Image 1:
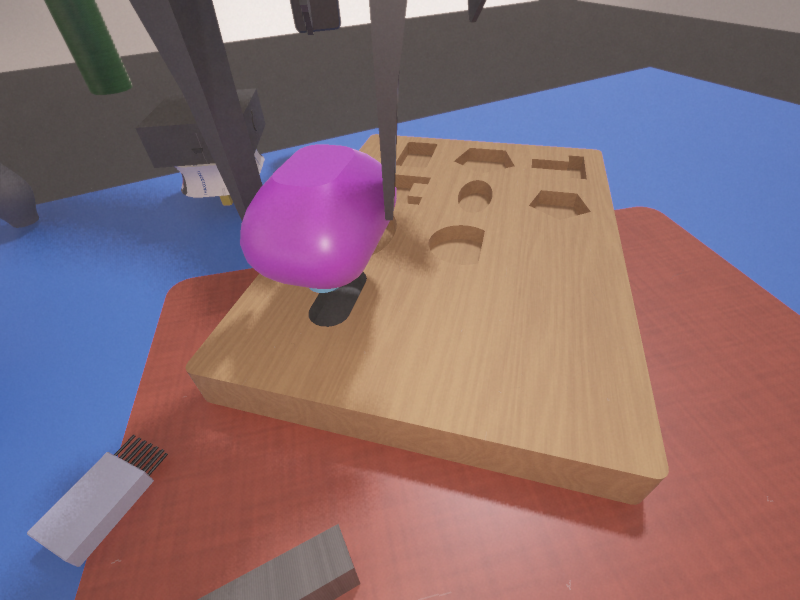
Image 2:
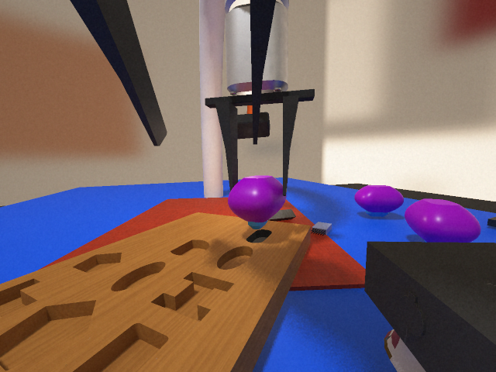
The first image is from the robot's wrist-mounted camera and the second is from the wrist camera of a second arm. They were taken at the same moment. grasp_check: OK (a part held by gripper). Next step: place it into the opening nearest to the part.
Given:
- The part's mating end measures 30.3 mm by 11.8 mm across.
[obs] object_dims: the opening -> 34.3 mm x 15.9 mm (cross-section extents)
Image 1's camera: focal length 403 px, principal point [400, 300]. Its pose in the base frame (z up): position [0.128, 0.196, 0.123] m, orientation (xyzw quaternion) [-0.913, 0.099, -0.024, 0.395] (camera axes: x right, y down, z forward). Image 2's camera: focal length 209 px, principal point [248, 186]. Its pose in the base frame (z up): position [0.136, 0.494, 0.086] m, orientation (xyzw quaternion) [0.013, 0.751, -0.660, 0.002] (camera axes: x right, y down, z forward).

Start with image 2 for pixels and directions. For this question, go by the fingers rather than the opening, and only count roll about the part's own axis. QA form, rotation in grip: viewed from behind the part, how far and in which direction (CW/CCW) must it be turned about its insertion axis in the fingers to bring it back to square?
14° CCW

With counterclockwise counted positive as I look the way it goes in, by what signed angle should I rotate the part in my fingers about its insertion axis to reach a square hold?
14°

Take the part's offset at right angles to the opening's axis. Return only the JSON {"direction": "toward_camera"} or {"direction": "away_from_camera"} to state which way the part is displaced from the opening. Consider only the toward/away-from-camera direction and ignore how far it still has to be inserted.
{"direction": "toward_camera"}

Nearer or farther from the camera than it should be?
nearer
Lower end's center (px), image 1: [336, 275]
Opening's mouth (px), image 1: [338, 294]
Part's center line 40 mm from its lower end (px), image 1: [317, 175]
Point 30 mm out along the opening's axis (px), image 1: [326, 229]
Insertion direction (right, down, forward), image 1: [0.04, 0.73, 0.69]
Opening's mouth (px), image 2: [259, 235]
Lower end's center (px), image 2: [259, 226]
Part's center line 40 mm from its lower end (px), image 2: [258, 181]
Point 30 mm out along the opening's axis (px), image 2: [259, 202]
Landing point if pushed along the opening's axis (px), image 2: [259, 236]
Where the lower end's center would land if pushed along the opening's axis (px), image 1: [339, 293]
